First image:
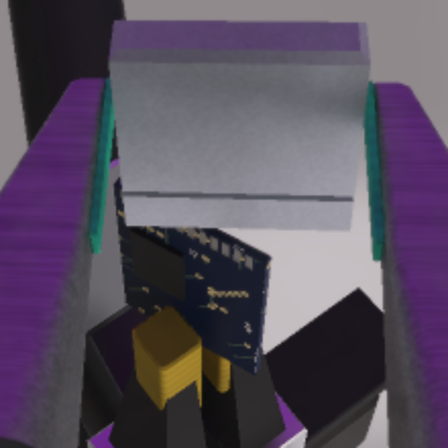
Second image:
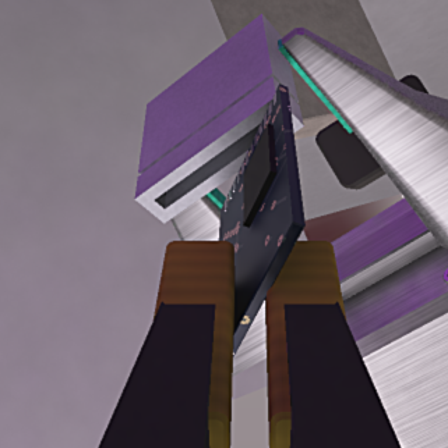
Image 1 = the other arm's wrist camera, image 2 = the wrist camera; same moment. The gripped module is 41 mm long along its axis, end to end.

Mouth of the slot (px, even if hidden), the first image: [237, 207]
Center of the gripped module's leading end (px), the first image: [190, 218]
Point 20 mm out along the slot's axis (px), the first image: [237, 283]
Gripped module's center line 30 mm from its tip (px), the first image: [191, 307]
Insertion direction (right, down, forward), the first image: [-0.05, -0.69, -0.72]
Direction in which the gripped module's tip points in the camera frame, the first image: [-0.04, -0.60, -0.80]
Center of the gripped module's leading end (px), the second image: [252, 151]
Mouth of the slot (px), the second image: [216, 163]
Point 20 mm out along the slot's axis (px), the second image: [219, 238]
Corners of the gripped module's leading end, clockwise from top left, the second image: [279, 83], [288, 86], [228, 212], [220, 209]
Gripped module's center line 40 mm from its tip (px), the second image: [253, 301]
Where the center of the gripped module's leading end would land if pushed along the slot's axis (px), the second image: [252, 147]
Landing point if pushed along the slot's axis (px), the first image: [190, 213]
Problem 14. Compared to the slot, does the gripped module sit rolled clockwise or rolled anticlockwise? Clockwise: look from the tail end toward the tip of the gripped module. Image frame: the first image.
Anticlockwise
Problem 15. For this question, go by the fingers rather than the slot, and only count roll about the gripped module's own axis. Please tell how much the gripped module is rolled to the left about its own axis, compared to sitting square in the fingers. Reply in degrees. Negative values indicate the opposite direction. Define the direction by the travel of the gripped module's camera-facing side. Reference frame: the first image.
-22
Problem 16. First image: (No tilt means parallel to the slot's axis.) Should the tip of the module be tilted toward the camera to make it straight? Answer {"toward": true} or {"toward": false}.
{"toward": false}
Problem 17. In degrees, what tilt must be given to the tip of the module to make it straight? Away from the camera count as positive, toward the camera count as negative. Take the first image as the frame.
+7°
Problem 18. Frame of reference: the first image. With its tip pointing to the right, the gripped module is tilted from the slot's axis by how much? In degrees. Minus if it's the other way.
1
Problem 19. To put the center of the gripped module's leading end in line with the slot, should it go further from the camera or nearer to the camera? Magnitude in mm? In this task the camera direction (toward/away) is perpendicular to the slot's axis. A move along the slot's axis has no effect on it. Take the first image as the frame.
Further, 1.1 mm
